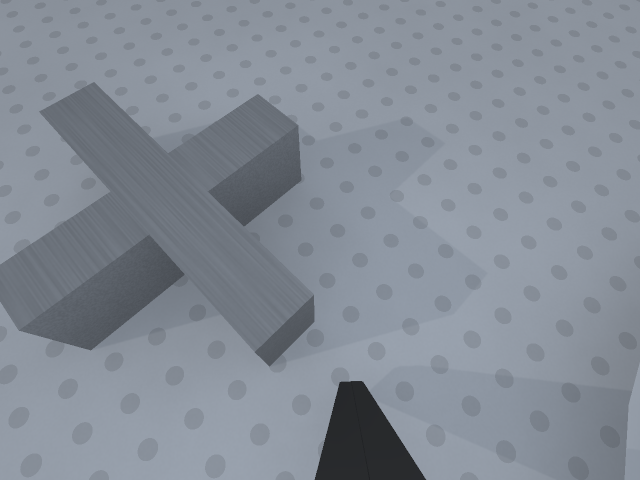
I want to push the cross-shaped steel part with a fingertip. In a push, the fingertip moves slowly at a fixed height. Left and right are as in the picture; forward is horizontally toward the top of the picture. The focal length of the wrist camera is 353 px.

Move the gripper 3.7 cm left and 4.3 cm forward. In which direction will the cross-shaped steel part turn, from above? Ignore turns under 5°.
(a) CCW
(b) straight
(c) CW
a

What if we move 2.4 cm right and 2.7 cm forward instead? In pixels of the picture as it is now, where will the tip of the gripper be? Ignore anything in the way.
(424, 296)

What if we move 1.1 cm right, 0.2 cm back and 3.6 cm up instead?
(427, 391)

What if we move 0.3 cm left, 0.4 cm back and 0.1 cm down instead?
(338, 407)
